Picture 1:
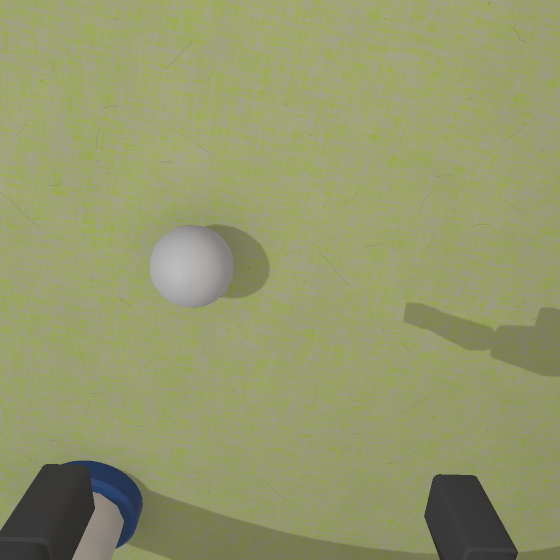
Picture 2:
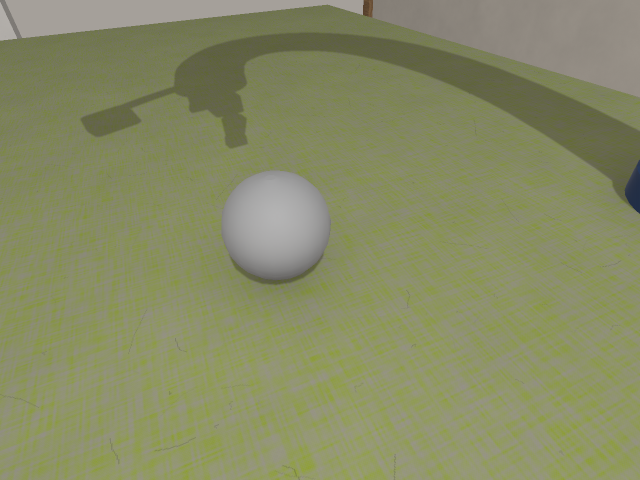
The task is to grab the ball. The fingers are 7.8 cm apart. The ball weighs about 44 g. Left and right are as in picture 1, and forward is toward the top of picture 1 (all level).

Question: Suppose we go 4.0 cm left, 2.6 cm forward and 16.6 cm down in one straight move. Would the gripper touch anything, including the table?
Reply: No
